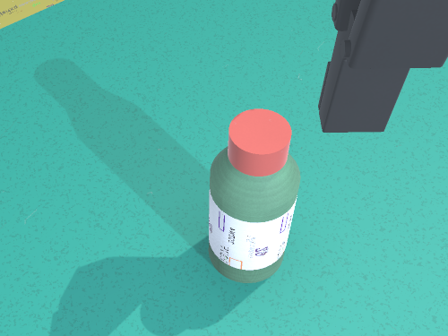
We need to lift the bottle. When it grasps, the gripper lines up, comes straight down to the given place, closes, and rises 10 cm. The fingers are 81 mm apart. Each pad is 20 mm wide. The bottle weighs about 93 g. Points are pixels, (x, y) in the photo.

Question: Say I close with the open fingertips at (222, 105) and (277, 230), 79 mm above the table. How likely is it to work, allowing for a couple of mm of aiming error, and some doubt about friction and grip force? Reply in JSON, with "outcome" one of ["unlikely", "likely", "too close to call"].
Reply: {"outcome": "likely"}
